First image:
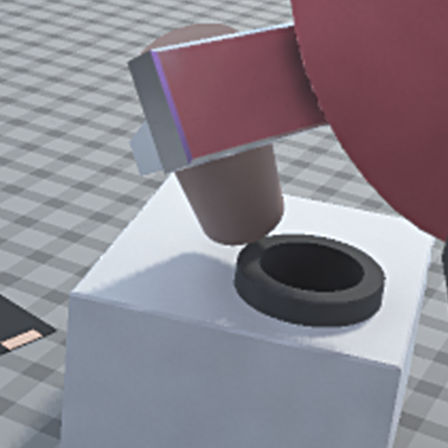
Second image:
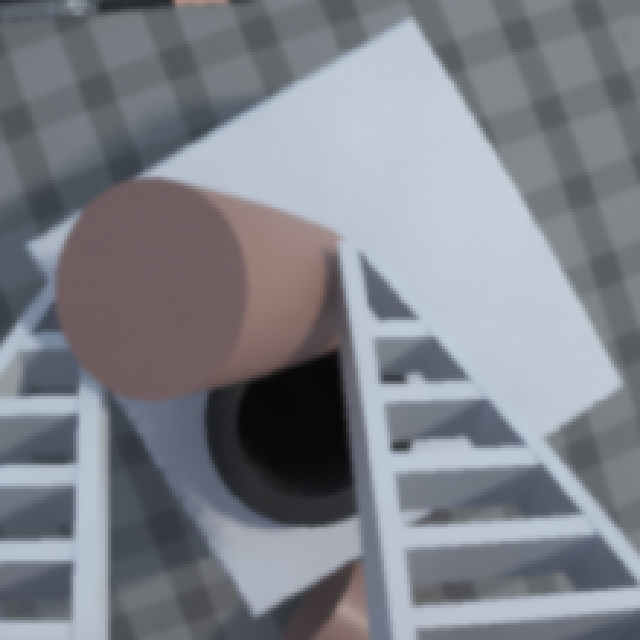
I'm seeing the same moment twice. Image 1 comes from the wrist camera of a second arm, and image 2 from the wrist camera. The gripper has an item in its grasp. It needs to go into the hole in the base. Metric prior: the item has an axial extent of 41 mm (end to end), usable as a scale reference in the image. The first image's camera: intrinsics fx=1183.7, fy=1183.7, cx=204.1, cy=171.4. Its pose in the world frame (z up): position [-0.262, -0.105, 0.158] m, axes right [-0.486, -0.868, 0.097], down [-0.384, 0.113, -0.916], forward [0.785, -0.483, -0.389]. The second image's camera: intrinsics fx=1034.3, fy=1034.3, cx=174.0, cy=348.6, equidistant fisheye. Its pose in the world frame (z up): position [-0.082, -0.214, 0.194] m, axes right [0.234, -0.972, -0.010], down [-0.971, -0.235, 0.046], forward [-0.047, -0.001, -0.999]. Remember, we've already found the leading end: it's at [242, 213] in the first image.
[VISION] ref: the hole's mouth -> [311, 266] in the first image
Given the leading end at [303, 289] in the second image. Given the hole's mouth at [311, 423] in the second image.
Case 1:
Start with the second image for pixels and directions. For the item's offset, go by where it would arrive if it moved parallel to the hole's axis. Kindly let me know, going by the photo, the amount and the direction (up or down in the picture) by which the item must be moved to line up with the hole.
Down, 19 mm
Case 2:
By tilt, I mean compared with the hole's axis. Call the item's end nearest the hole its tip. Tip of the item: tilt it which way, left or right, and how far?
29° to the left
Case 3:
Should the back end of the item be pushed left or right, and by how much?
Right, 29°
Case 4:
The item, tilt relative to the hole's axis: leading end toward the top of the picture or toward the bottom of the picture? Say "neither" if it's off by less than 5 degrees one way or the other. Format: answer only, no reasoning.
neither
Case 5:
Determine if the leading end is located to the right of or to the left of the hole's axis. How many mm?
left, 2 mm
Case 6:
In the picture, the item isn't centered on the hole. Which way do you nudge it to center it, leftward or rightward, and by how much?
Rightward, 2 mm
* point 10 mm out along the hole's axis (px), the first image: [318, 220]
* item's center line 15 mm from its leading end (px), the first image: [224, 162]
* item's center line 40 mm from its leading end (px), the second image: [152, 289]
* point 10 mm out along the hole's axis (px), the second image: [321, 432]
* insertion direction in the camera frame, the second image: [0.01, -0.05, 1.00]
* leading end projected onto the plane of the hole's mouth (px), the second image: [299, 289]
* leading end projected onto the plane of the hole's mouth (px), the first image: [240, 232]
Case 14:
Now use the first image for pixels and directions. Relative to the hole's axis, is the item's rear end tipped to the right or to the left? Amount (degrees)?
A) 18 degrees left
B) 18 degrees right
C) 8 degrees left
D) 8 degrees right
A
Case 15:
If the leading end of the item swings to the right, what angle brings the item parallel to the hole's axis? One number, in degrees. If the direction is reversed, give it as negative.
-18
